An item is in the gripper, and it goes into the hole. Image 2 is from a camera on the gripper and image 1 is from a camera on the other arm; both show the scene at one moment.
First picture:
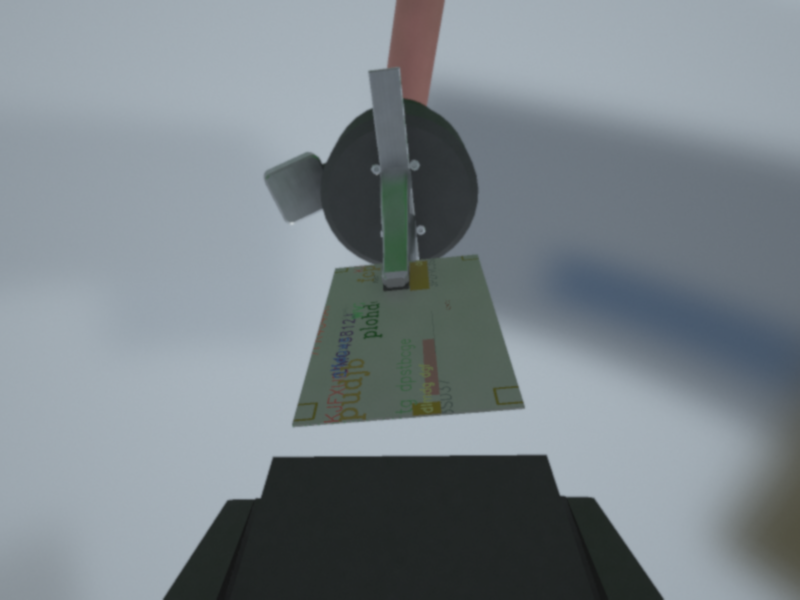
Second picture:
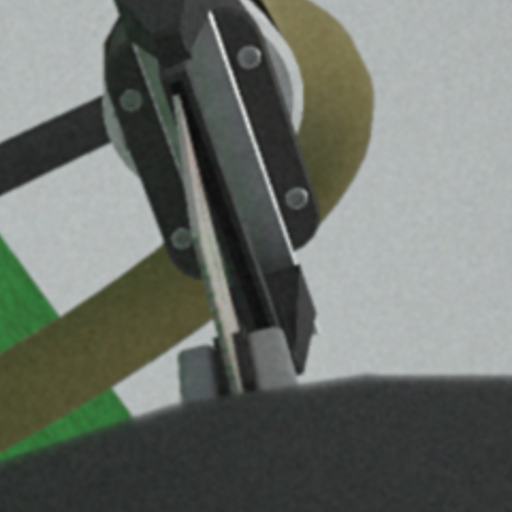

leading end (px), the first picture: [407, 417]
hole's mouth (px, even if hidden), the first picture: [409, 463]
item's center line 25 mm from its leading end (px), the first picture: [406, 355]
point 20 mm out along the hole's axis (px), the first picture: [408, 402]
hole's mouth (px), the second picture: [227, 227]
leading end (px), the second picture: [215, 248]
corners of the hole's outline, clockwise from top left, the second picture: [168, 84], [181, 79], [282, 361], [270, 366]
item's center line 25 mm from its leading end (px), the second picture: [223, 294]
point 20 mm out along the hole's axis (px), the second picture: [235, 260]
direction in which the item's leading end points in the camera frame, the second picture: [0.02, -0.32, 0.95]
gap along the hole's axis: 0.0113 m
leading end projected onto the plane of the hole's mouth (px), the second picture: [211, 230]
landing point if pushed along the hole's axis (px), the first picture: [407, 454]

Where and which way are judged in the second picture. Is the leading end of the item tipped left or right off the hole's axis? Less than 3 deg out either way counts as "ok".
ok

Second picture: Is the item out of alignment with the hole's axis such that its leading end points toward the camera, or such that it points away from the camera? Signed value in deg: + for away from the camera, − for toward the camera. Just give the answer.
0

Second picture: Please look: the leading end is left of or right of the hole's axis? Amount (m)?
0.0029 m left

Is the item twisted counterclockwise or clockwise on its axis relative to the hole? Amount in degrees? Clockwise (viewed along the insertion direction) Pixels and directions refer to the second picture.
5 deg clockwise

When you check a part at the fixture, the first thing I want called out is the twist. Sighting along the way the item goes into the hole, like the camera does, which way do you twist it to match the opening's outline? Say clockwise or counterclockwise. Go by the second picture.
counterclockwise

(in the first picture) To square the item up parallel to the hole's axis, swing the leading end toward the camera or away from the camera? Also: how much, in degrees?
0 deg
